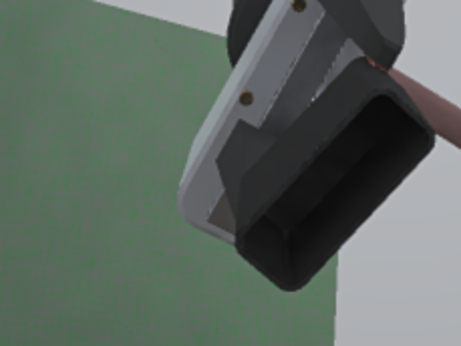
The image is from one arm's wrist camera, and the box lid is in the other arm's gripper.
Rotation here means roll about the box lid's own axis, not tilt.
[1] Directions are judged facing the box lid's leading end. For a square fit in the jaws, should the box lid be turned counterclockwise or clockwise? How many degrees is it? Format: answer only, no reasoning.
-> counterclockwise, 14°
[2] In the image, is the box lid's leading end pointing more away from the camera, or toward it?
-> toward
